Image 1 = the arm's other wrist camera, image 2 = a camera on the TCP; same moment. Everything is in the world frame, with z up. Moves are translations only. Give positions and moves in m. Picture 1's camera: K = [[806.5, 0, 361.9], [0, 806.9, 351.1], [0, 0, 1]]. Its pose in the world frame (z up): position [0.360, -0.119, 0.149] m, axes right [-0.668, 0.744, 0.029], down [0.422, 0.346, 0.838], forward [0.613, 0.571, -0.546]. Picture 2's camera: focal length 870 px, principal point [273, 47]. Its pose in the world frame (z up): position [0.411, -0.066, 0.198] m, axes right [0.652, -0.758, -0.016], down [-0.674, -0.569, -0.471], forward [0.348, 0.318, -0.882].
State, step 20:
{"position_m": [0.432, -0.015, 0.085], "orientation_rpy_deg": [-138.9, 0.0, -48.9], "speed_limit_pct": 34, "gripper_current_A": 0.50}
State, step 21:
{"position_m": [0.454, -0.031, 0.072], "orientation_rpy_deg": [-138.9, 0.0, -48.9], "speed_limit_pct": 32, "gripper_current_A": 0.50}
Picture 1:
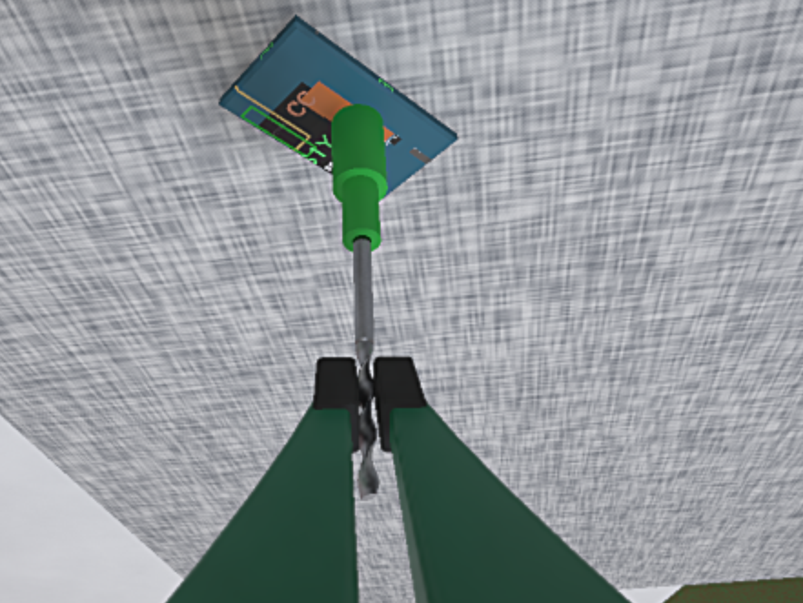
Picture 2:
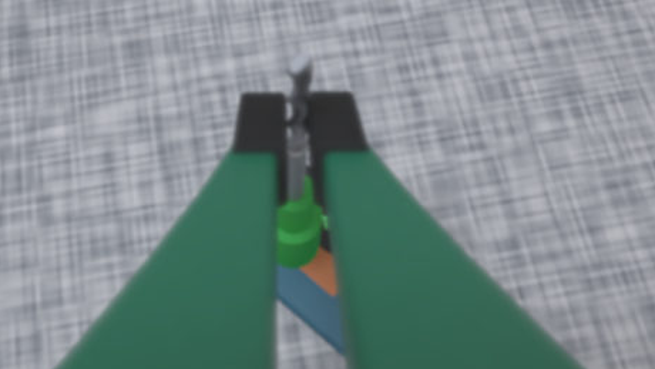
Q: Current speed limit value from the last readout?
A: 32%
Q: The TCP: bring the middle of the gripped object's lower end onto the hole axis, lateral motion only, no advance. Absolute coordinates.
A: [0.454, -0.031, 0.072]
